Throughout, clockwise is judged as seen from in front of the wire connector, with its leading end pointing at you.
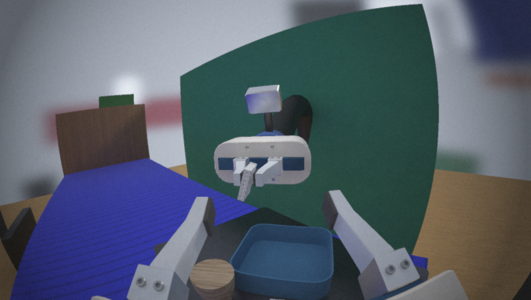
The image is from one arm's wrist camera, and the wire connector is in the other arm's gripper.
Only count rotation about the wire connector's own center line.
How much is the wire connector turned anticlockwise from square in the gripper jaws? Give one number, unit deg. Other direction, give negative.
-17
